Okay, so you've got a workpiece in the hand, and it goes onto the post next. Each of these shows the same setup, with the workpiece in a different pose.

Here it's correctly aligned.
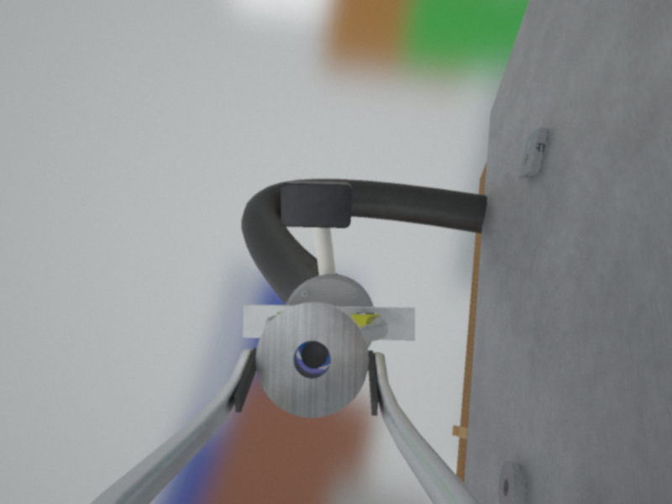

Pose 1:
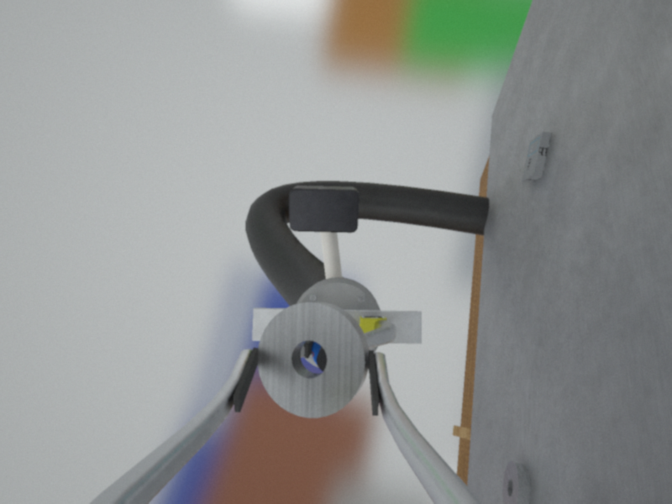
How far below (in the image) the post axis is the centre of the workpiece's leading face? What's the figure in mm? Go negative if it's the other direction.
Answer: -2.7

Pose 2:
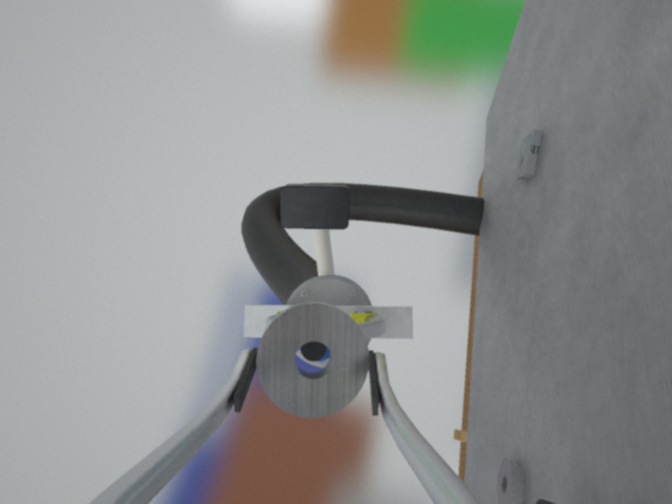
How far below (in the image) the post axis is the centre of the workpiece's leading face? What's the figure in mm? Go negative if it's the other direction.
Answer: 1.5

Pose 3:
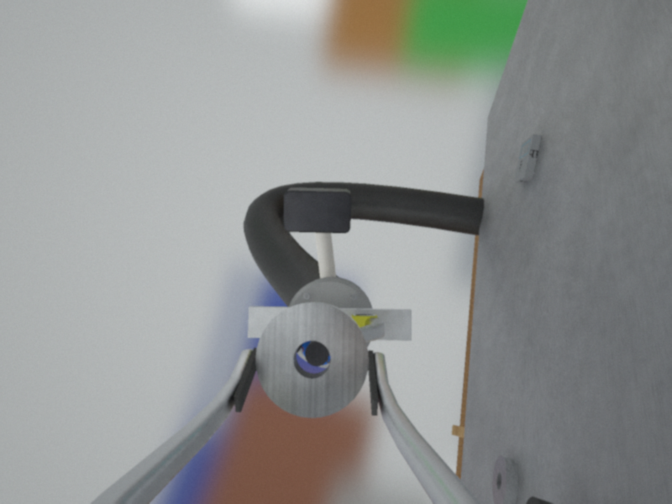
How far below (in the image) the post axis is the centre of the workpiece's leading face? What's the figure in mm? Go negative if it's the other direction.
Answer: -1.9

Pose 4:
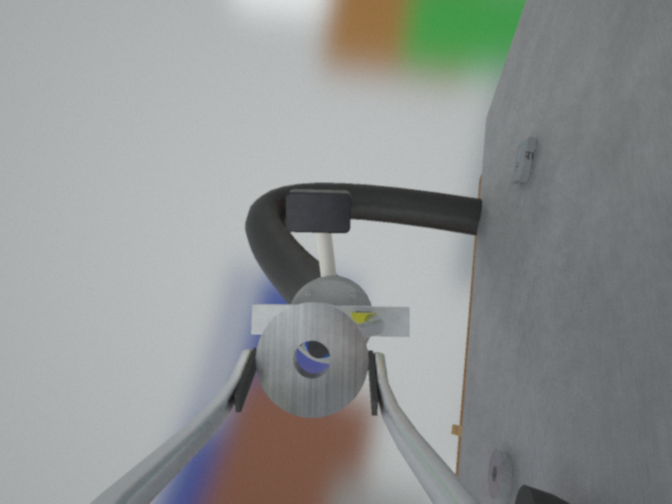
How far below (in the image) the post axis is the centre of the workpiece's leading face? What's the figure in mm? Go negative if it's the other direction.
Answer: -0.5

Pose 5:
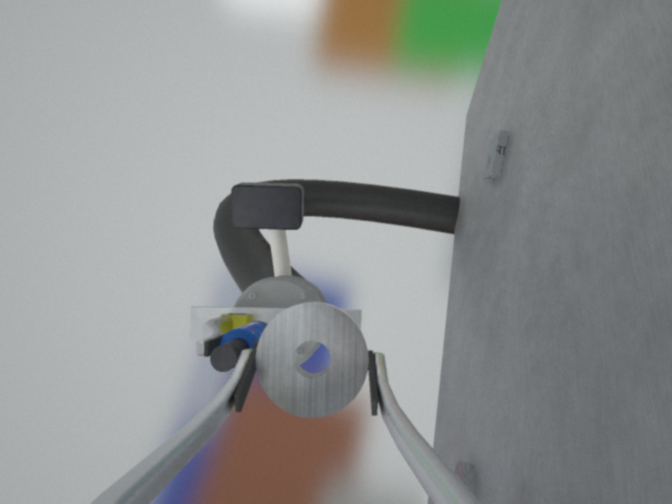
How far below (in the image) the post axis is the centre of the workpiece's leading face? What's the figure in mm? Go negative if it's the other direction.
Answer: -1.3

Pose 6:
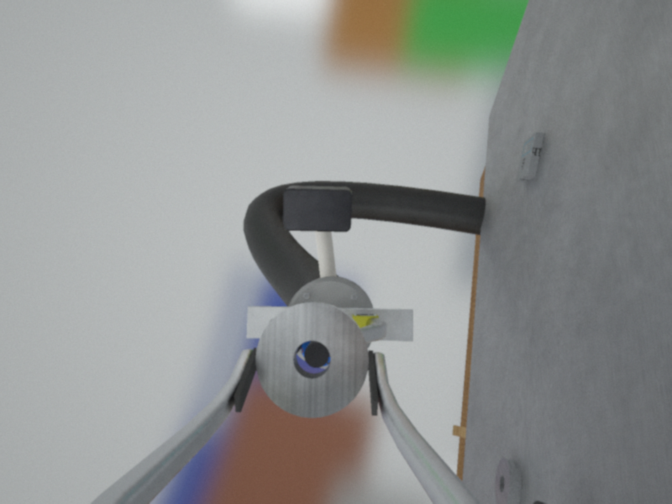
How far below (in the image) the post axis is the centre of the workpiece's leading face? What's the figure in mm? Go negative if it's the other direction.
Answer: -1.5

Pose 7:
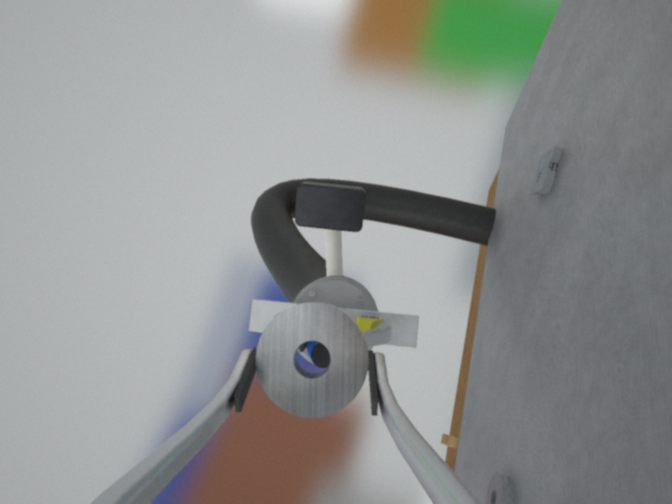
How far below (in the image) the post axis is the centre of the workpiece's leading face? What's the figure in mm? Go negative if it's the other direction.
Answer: -1.0
